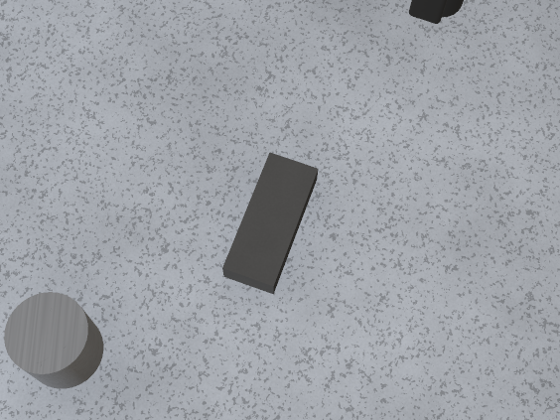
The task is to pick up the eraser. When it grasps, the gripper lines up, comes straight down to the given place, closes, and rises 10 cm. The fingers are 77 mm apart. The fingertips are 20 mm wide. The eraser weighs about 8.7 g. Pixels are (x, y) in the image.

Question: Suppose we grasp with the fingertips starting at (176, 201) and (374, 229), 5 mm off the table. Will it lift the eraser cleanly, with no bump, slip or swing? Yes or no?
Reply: Yes
